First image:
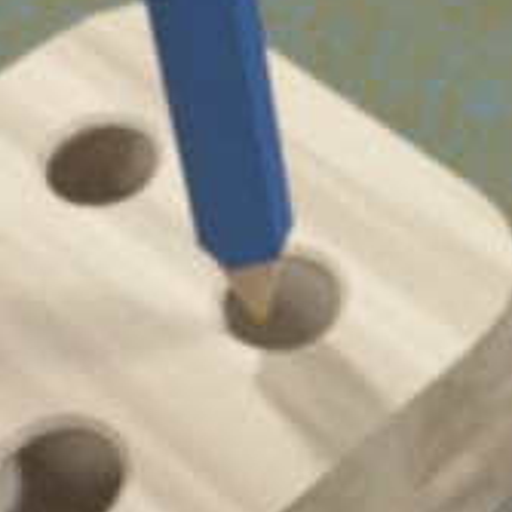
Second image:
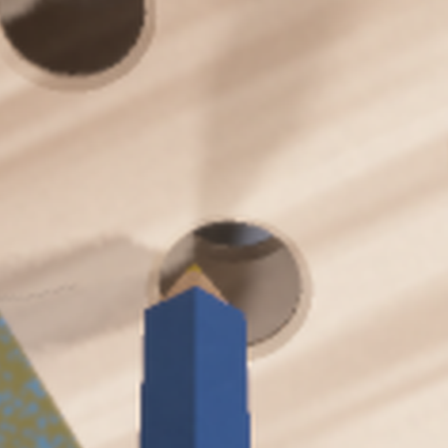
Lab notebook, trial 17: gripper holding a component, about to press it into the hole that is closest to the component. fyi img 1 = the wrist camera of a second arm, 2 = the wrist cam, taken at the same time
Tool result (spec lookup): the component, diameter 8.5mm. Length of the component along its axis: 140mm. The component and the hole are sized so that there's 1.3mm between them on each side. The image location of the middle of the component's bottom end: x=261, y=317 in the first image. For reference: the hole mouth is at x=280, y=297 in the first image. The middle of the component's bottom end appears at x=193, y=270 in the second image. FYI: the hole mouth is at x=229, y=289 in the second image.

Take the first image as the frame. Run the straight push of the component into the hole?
Not yet. Move the component 1.9 mm right and 3.0 mm away from the camera. Then guide it straight in.
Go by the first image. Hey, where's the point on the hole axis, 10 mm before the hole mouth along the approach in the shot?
x=266, y=226
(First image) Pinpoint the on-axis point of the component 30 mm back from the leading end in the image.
x=215, y=73
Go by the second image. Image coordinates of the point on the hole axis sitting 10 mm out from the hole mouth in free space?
x=227, y=348
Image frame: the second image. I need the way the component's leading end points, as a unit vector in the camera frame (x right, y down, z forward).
[0.00, -0.37, 0.93]
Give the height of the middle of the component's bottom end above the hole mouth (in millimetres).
1.3 mm
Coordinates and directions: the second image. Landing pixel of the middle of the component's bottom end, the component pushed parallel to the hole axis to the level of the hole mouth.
x=194, y=263
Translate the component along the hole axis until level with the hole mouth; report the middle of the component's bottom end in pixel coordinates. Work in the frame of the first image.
x=263, y=326
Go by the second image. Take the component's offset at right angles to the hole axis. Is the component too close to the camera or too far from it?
Too close
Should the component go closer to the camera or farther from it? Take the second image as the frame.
Farther
